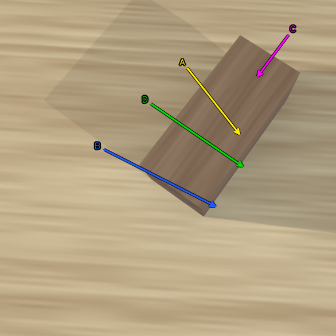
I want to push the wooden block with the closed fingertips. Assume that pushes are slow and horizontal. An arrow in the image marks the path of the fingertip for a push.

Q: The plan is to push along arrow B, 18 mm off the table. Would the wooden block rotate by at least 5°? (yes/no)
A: yes

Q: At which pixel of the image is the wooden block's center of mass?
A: (221, 128)

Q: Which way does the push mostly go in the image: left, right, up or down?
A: right
